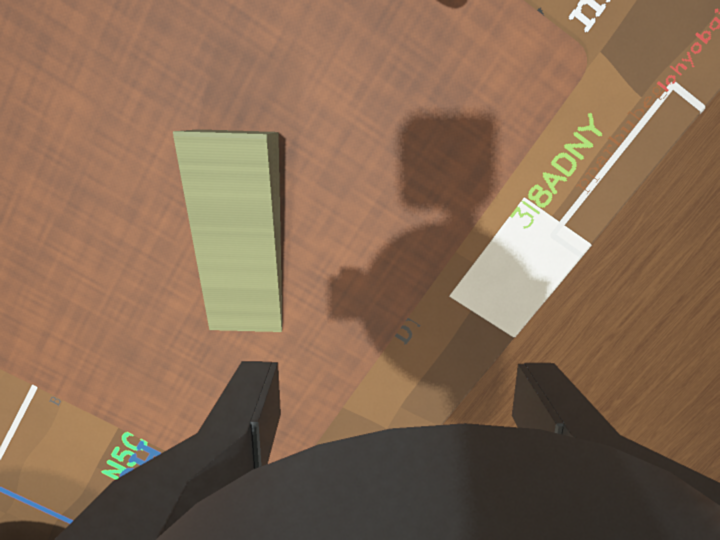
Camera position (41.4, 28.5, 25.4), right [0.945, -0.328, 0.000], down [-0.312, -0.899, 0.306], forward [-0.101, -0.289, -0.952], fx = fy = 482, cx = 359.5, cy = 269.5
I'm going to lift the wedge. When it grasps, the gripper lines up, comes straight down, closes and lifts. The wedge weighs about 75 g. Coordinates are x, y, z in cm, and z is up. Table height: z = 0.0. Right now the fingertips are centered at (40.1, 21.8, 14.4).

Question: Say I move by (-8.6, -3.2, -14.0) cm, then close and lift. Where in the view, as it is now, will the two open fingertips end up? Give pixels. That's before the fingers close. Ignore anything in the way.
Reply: (201, 346) and (307, 346)

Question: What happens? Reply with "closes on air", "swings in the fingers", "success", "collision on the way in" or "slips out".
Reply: closes on air

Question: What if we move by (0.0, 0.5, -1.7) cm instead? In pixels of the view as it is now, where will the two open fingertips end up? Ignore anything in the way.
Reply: (283, 344) and (492, 345)

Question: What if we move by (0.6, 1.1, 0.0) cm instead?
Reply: (284, 347) and (525, 348)
